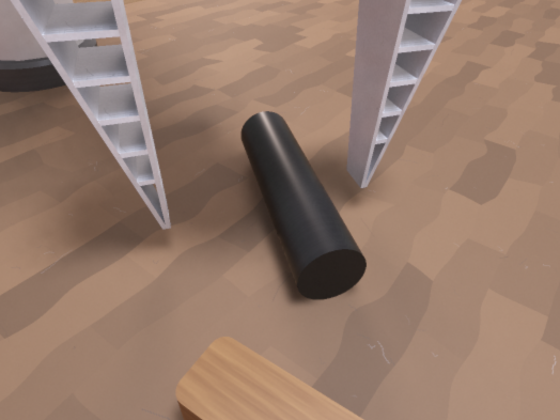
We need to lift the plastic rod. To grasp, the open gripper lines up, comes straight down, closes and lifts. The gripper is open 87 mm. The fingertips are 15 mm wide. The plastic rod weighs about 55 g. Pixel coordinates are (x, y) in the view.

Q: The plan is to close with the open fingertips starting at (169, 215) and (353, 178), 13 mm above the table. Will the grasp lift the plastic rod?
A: Yes.
